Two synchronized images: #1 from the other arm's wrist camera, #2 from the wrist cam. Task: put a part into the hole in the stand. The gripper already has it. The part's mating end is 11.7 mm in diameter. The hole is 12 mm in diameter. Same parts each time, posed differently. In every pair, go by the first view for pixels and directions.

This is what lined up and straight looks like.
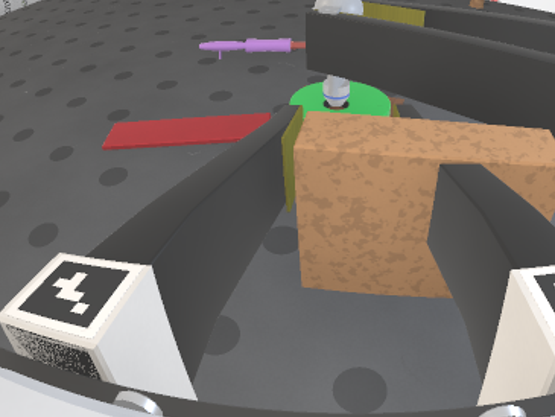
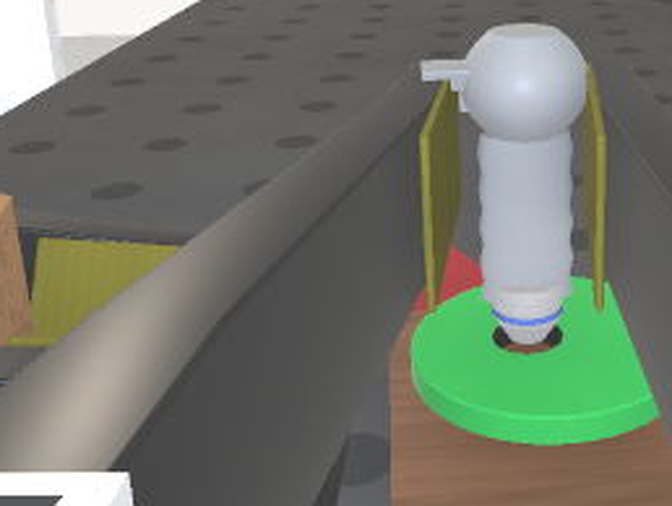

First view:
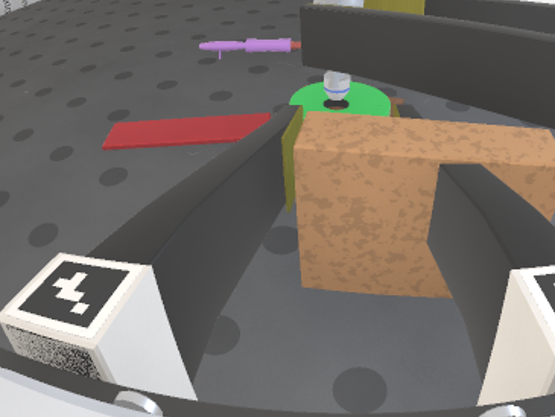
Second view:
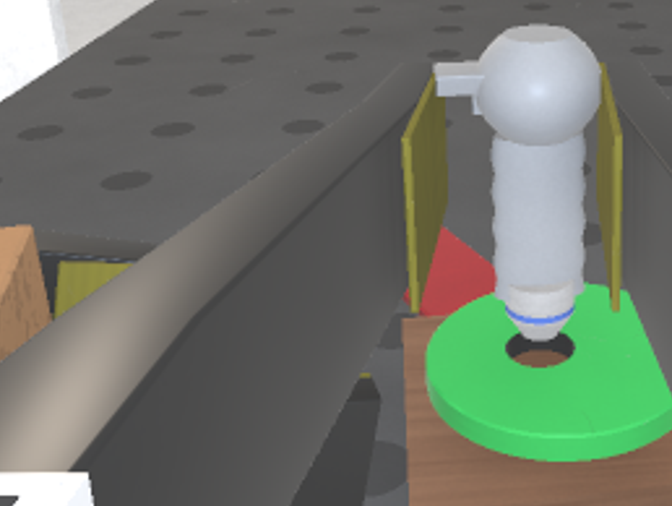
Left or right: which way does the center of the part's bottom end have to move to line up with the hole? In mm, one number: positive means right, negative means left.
0

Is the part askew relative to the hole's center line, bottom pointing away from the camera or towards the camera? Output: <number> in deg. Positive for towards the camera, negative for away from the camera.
0

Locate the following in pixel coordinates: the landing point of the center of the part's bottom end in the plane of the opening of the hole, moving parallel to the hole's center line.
(336, 103)

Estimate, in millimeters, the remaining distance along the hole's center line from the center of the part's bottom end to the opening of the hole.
3 mm

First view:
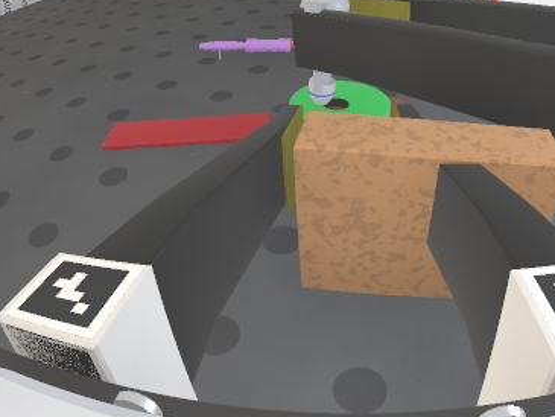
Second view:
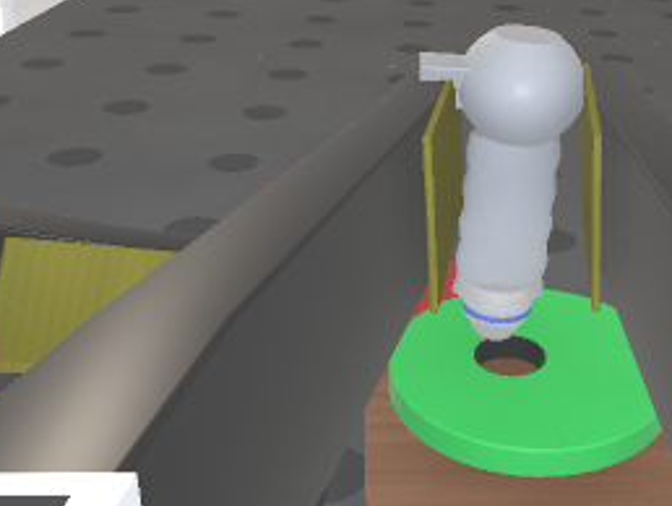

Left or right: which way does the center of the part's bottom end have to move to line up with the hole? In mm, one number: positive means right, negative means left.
7

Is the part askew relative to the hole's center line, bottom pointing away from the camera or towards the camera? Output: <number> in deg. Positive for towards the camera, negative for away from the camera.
2

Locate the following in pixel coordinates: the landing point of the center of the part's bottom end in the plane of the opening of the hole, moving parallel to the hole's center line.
(321, 103)

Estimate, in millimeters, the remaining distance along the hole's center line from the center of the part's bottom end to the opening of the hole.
1 mm

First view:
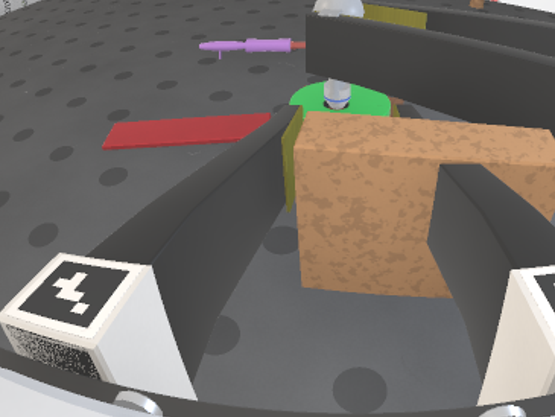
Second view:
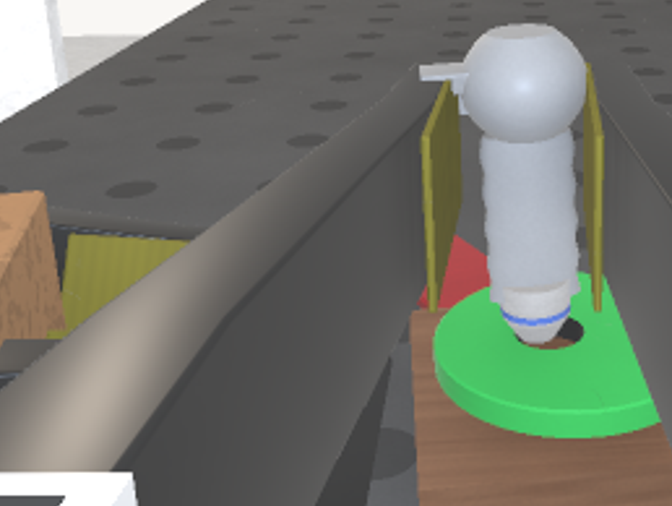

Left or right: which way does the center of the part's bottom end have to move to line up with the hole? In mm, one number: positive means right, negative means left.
0

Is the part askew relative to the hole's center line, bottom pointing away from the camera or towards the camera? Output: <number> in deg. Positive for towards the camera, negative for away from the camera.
-2

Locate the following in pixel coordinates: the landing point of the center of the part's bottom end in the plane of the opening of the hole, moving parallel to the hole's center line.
(337, 106)

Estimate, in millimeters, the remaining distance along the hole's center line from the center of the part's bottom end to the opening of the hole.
0 mm

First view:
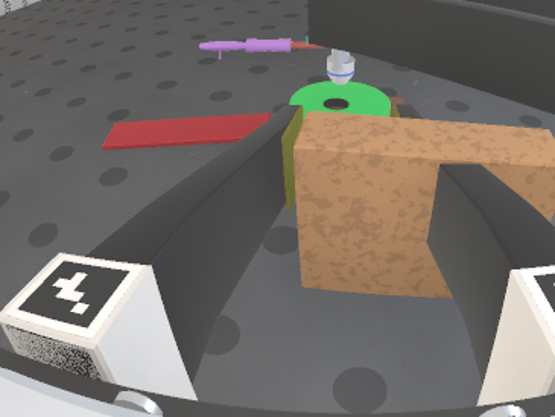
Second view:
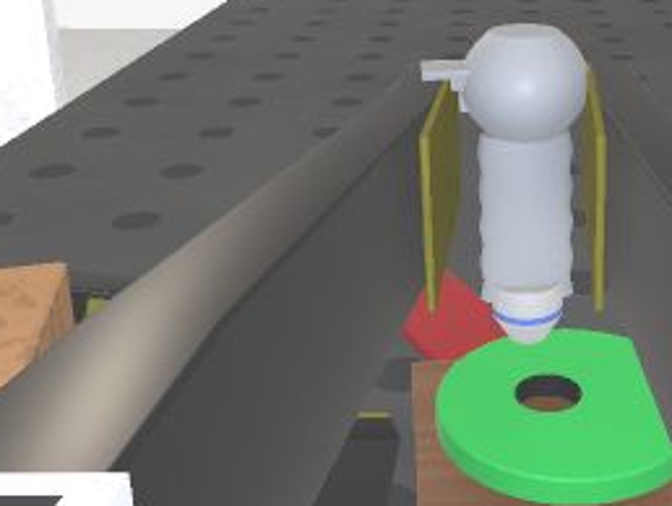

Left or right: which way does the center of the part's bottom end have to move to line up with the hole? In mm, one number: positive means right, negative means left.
-2

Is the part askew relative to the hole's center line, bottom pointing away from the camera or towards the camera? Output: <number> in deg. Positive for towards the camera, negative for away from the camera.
-1

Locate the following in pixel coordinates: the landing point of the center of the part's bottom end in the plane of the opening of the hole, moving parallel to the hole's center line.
(339, 108)

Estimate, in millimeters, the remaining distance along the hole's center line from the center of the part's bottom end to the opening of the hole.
13 mm
